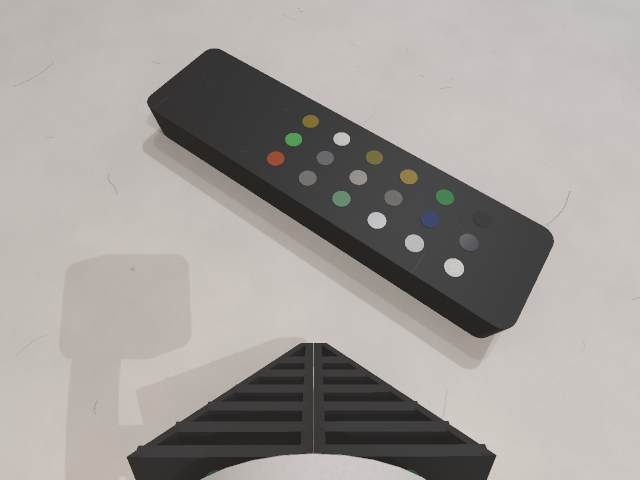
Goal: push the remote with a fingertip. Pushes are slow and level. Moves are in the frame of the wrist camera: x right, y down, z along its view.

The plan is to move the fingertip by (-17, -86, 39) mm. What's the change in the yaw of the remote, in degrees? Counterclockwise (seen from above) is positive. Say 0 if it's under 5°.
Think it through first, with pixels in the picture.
The push goes from (313, 359) to (275, 132).
In the picture, it goes mostly up.
The center of mass is at (332, 176). Projected to the push's height, it's at (332, 168).
The push's line passes left of the center of mass.
Pushing up, left of the center of mass, turns it clockwise.
Answer: -17
